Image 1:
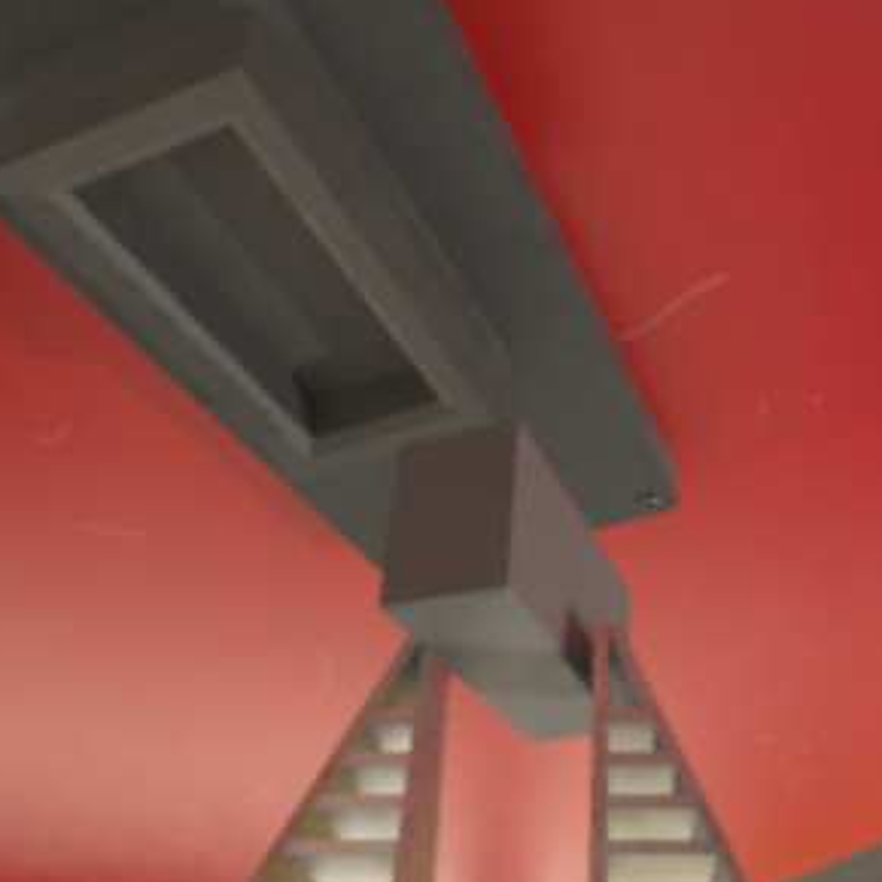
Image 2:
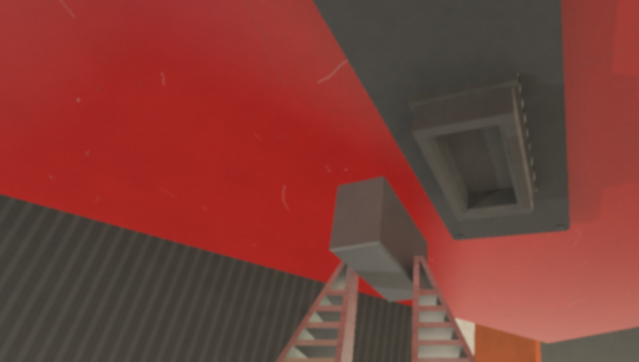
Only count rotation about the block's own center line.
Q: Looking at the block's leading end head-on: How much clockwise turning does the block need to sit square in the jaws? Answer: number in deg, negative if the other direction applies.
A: -18
